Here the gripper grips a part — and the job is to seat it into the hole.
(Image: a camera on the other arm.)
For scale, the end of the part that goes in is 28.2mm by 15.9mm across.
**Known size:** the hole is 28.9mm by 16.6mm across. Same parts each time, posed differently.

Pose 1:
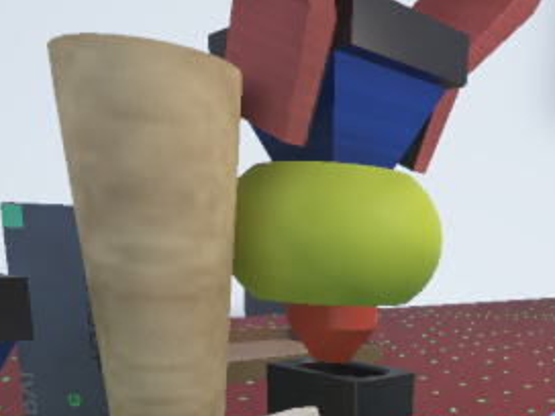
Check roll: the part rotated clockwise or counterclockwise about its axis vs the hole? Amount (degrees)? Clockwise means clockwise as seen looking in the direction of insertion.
clockwise, 6 degrees
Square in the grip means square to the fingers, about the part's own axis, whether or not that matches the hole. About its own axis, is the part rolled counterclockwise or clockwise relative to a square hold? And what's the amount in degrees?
clockwise, 6 degrees
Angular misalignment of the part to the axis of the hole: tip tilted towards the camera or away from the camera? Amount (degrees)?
0 degrees
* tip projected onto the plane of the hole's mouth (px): (330, 371)
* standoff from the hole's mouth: 3.3 mm

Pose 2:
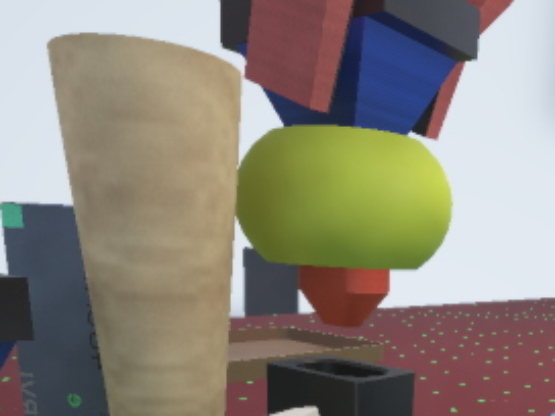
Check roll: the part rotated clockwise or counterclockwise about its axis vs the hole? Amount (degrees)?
0 degrees
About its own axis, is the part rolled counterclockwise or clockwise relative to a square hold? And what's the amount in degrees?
0 degrees
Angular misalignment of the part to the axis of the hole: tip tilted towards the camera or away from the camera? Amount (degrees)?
0 degrees
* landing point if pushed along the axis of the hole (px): (341, 367)
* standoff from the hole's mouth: 12.0 mm
